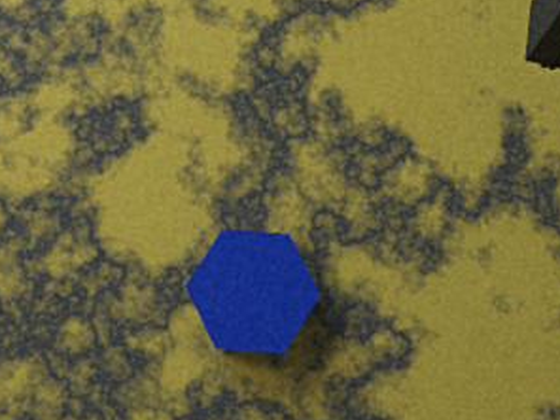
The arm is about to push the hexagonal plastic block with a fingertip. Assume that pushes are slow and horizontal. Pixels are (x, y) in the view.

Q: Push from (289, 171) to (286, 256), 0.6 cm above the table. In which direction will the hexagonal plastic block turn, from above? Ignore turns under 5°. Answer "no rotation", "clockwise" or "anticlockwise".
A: clockwise
